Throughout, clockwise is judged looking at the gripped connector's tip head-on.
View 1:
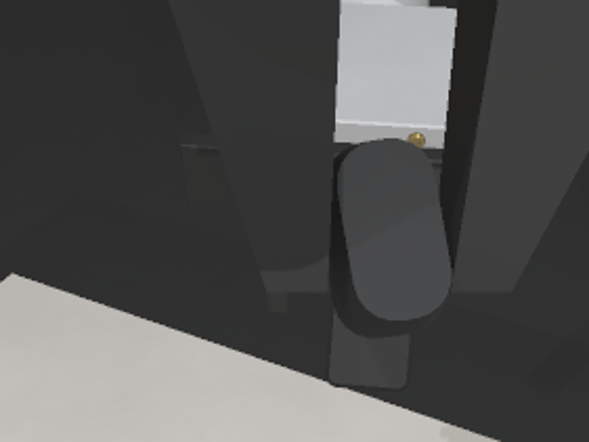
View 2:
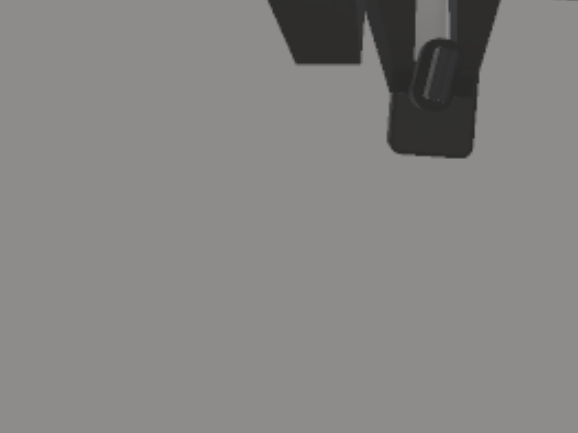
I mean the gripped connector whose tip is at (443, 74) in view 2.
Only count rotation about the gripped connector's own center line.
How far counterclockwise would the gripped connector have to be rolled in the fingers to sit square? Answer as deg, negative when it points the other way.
9.9

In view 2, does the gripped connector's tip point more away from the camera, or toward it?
Toward

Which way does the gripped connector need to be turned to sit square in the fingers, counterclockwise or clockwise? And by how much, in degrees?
Counterclockwise, 9.9°
